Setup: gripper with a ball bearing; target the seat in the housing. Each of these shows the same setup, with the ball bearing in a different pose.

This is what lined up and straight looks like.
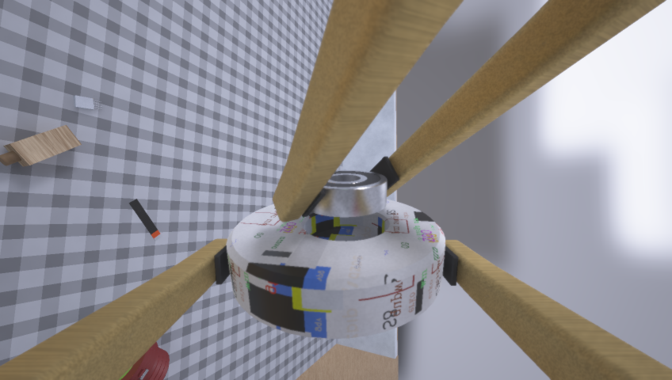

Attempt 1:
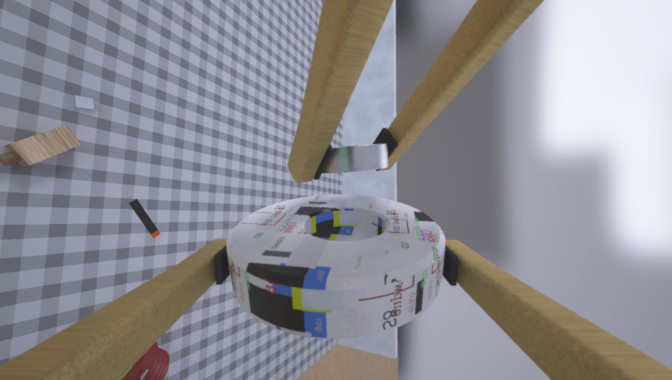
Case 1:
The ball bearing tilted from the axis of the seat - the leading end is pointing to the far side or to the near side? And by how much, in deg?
near side, 7°

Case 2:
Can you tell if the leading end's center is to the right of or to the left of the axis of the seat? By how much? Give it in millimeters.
right, 2.9 mm

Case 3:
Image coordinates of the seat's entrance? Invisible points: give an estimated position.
[345, 221]

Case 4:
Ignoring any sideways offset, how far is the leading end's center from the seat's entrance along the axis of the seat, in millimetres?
19.4 mm

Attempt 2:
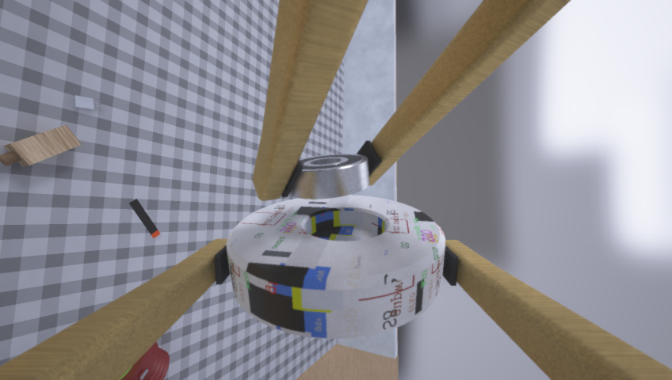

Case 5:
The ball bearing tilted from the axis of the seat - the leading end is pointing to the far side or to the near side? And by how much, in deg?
far side, 1°

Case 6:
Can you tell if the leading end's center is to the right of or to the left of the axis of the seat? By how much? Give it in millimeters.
left, 6.8 mm

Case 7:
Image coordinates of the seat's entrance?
[345, 221]

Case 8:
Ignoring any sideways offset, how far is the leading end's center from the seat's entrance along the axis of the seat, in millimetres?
15.6 mm
